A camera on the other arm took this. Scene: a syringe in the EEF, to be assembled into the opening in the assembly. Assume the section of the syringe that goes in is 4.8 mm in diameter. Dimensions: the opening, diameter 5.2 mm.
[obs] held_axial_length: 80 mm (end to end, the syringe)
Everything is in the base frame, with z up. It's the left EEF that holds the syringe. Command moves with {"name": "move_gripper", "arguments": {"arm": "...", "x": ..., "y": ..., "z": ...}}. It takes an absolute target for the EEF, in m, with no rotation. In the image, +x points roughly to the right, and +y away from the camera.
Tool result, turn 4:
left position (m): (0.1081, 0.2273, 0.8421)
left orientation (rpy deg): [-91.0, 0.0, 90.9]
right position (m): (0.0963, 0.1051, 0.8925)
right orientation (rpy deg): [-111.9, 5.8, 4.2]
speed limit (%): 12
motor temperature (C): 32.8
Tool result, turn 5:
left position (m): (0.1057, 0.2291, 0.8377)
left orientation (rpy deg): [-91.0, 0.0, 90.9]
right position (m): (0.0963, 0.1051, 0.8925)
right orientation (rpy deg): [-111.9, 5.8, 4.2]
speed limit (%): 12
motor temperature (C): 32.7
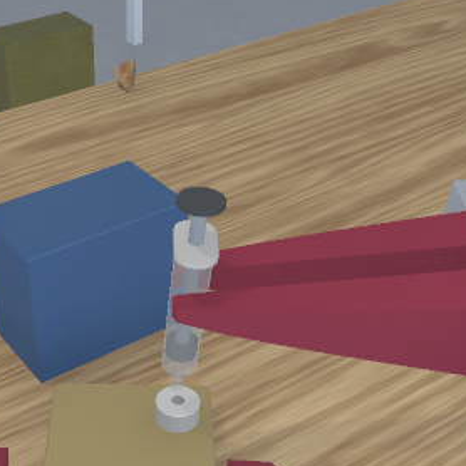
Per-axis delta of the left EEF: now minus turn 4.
(-0.0024, 0.0018, -0.0044)
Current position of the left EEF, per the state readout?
(0.1057, 0.2291, 0.8377)
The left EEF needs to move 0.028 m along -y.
{"name": "move_gripper", "arguments": {"arm": "left", "x": 0.1057, "y": 0.2011, "z": 0.8377}}
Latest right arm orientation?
[-111.9, 5.8, 4.2]
